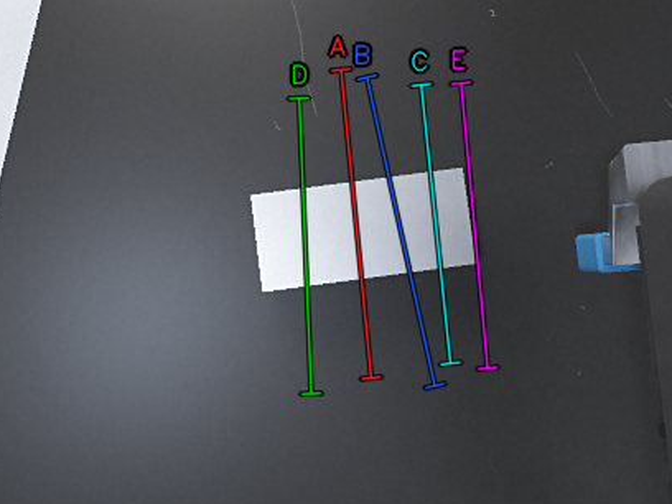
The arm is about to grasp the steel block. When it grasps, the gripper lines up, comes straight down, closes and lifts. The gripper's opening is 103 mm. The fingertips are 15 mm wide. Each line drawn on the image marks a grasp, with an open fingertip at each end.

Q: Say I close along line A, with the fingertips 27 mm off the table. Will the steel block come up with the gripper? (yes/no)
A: no
